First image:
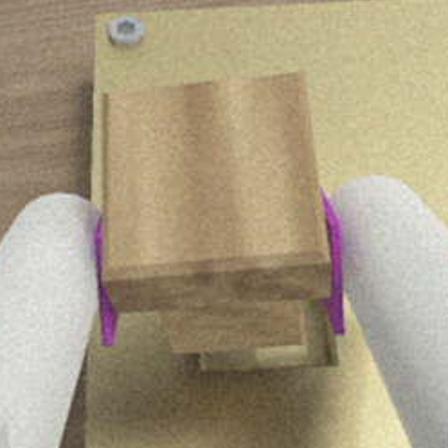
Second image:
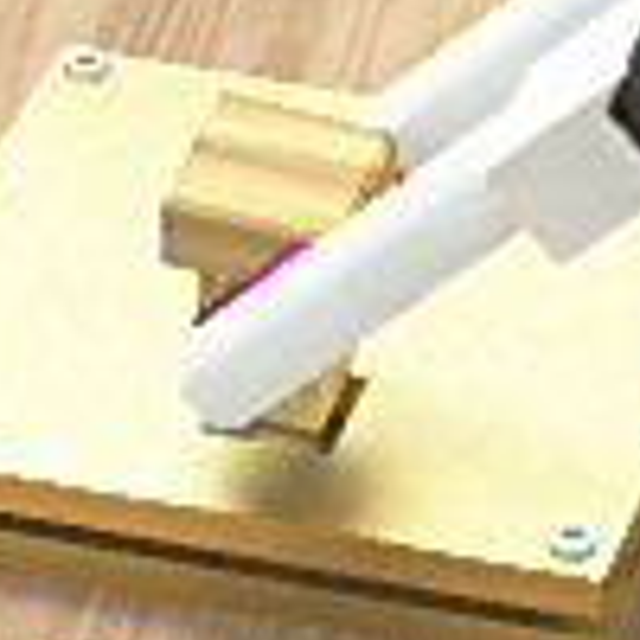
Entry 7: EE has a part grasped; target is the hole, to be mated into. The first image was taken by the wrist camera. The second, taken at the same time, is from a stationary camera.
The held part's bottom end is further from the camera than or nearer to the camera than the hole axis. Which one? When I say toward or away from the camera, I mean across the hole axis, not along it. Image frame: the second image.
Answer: nearer
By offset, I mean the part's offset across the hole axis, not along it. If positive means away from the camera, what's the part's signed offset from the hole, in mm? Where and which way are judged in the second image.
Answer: -4.4 mm
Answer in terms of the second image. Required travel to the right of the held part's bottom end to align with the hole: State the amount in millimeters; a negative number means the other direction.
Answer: 0.6
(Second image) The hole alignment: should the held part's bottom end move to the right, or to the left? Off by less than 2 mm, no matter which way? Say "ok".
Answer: ok
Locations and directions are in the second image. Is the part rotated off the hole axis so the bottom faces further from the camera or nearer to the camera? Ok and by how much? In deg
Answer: 7° further
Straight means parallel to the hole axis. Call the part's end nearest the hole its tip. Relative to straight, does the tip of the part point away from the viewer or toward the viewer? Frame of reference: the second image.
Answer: away
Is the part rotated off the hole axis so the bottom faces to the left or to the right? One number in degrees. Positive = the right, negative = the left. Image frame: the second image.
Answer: -3
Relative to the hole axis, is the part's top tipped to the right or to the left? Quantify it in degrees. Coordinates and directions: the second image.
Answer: 3° right
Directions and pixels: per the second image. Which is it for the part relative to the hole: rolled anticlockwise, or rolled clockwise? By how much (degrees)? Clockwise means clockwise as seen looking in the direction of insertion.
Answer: 0°
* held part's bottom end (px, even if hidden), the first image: (234, 291)
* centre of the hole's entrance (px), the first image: (263, 305)
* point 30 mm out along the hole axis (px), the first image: (271, 189)
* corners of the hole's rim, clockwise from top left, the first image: (199, 253), (317, 249), (333, 361), (205, 365)
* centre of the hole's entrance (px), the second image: (283, 403)
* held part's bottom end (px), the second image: (277, 381)
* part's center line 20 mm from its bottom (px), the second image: (279, 259)
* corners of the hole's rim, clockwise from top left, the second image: (242, 356), (365, 378), (325, 451), (200, 429)
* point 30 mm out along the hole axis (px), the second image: (273, 203)
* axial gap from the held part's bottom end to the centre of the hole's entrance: 6.4 mm
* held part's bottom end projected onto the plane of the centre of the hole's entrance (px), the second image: (279, 423)
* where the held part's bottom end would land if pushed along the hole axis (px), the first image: (233, 312)
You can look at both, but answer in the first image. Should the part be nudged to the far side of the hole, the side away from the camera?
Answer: Yes
